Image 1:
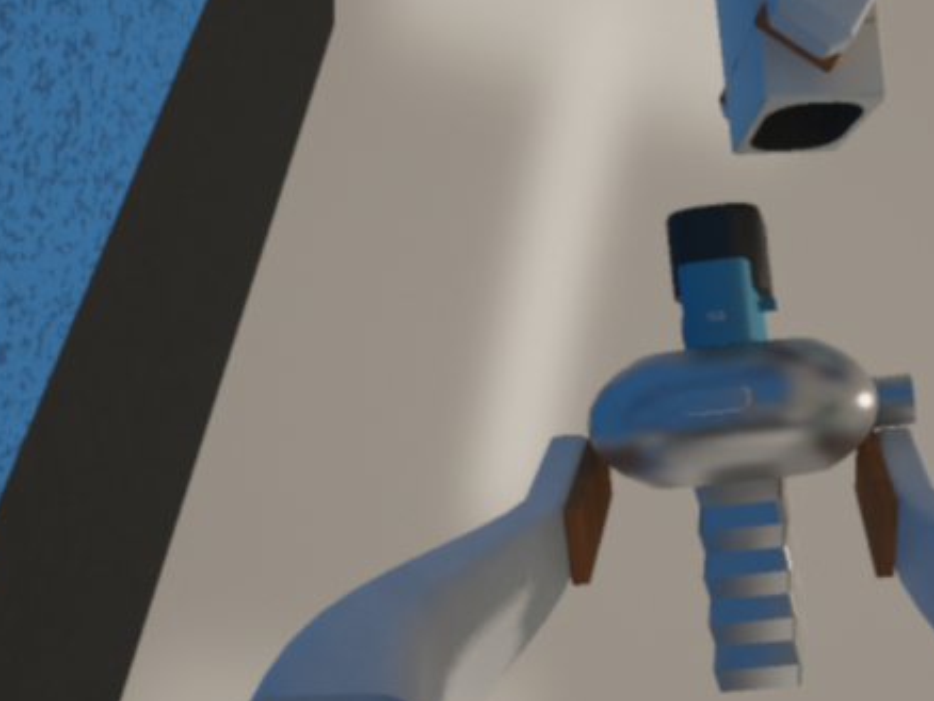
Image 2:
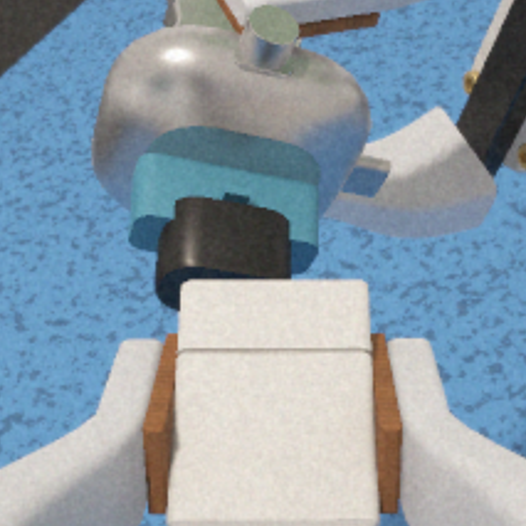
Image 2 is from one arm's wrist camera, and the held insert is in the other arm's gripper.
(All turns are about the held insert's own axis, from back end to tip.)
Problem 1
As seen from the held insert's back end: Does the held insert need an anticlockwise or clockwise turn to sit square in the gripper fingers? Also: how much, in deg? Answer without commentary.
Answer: clockwise, 6°
